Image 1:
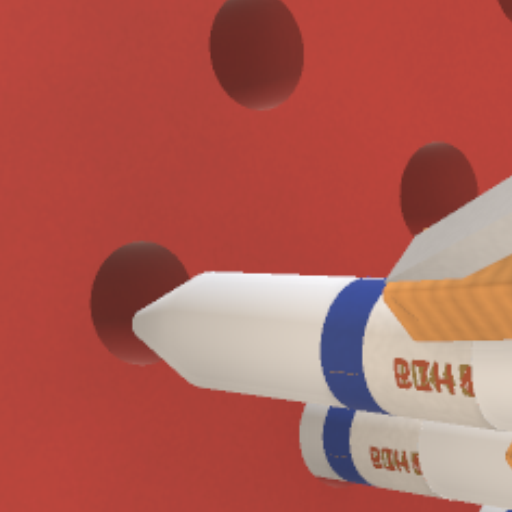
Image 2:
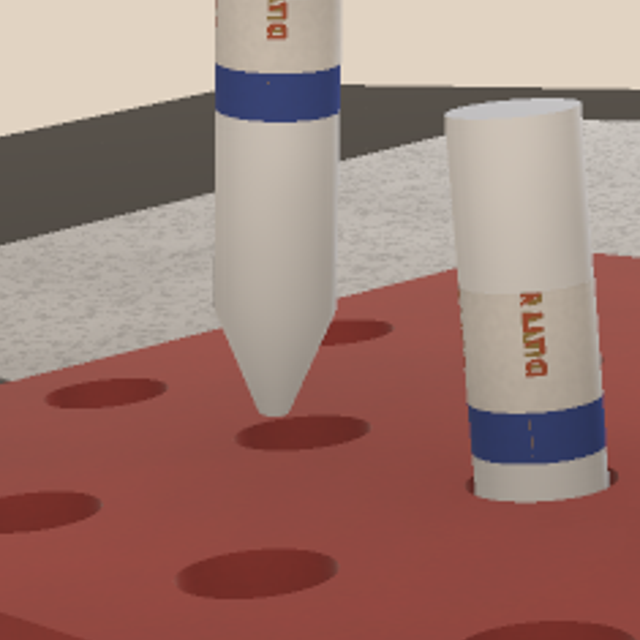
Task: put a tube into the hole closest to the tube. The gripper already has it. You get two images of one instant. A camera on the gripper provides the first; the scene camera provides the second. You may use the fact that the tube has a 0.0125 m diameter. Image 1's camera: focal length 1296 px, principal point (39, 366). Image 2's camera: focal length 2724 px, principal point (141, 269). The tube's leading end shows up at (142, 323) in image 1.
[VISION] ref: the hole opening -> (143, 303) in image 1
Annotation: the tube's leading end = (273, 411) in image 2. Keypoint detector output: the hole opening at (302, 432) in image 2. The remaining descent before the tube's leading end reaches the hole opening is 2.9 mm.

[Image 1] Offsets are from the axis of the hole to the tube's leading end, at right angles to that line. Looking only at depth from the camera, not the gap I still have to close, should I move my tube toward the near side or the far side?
Toward the far side.

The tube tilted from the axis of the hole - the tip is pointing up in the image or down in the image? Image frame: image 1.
Up

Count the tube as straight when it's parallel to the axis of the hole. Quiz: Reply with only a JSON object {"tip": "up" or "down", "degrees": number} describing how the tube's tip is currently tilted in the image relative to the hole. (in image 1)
{"tip": "up", "degrees": 3}

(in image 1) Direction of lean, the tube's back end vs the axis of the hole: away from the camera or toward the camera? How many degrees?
8 deg away

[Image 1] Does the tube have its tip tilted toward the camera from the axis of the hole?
Yes

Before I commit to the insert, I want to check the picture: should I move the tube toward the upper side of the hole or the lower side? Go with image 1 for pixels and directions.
Move it toward the upper side in the picture.

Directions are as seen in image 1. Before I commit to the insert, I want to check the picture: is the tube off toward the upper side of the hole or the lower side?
It's off toward the lower side in the picture.
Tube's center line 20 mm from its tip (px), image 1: (270, 335)
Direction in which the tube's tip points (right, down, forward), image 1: [-0.59, -0.09, 0.80]
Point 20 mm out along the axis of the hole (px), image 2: (284, 245)
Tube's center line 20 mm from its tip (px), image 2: (276, 225)
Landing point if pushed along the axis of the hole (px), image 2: (276, 438)
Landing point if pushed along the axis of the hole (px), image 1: (129, 323)
